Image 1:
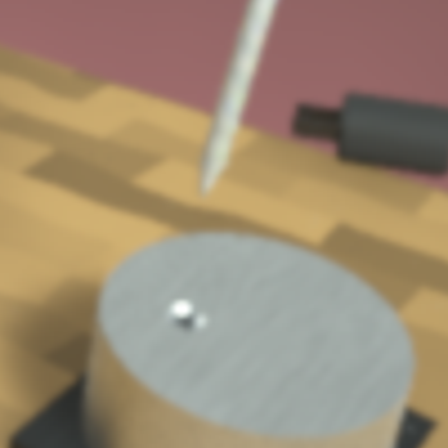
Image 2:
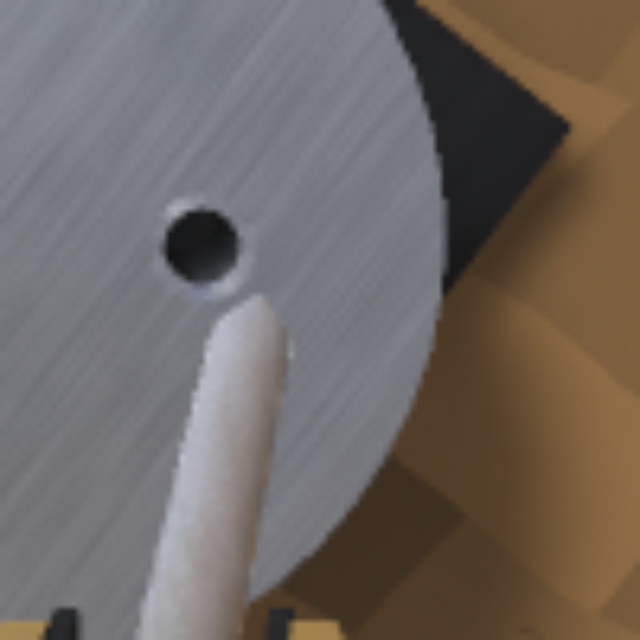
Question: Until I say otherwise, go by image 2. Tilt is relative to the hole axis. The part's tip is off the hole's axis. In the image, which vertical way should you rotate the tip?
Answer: Down
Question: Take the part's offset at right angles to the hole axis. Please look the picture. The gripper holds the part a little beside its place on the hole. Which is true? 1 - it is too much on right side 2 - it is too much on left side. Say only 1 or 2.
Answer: 1
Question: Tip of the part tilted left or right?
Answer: Right
